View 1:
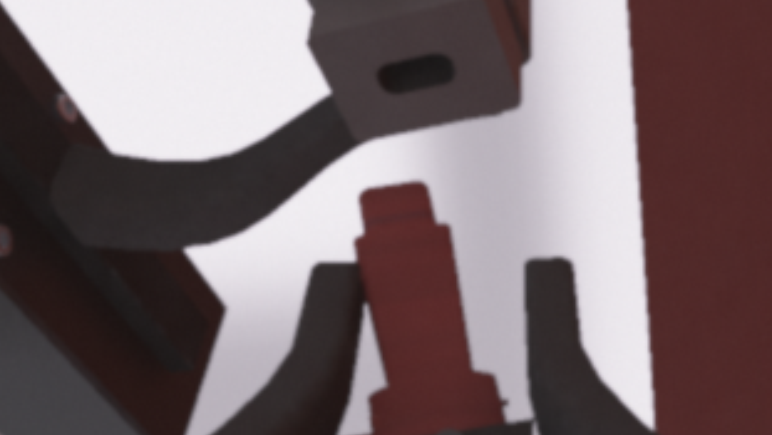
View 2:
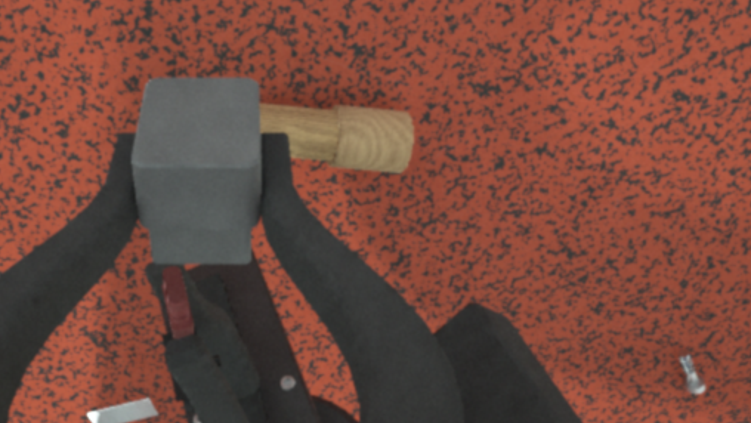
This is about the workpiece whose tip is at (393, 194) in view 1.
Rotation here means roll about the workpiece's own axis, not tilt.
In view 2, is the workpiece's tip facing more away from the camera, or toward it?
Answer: toward
